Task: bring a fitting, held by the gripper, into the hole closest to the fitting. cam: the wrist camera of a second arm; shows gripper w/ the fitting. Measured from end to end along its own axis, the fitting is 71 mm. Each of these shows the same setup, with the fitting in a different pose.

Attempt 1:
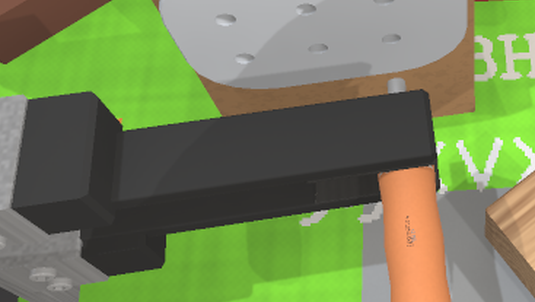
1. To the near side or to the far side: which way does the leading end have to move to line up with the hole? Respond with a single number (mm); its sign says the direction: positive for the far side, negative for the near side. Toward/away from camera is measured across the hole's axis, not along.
0.0

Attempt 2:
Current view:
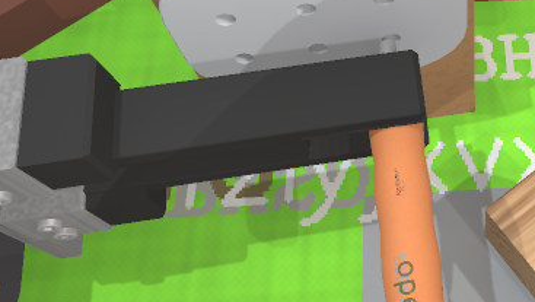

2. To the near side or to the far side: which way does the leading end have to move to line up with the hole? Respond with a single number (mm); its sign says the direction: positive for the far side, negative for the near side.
-1.1
